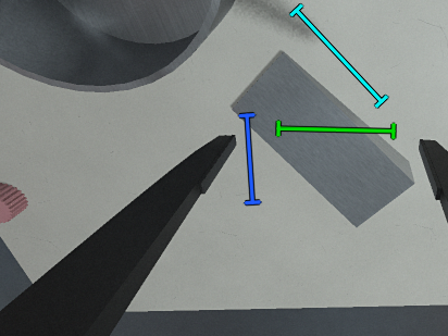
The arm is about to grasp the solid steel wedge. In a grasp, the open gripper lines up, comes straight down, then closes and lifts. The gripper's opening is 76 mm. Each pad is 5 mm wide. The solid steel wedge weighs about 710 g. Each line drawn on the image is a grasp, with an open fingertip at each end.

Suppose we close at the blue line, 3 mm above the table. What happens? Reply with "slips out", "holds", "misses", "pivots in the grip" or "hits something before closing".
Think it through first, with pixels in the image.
Open fingertips: (252, 202) and (246, 115)
Way in: a finger hits the solid steel wedge at (249, 116).
Answer: hits something before closing
